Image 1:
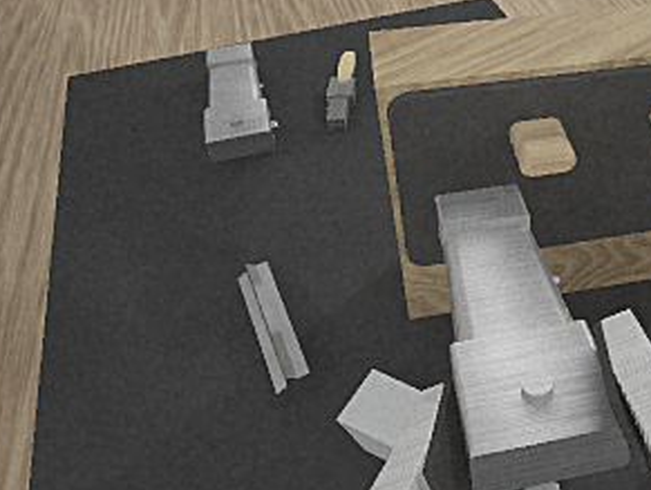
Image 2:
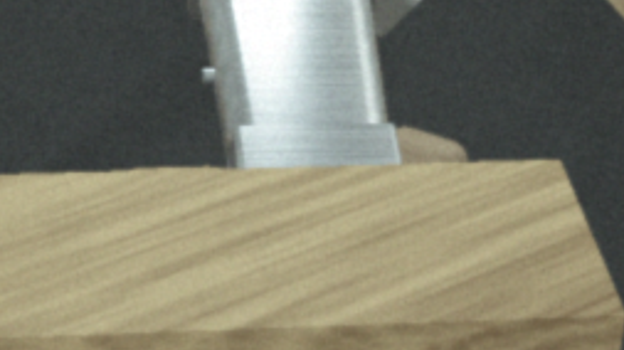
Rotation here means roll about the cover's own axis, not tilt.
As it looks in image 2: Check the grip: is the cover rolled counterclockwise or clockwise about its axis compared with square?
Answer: counterclockwise

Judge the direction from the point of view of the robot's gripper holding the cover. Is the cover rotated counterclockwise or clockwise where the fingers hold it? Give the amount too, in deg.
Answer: clockwise, 21 degrees

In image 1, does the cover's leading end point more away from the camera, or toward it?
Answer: away
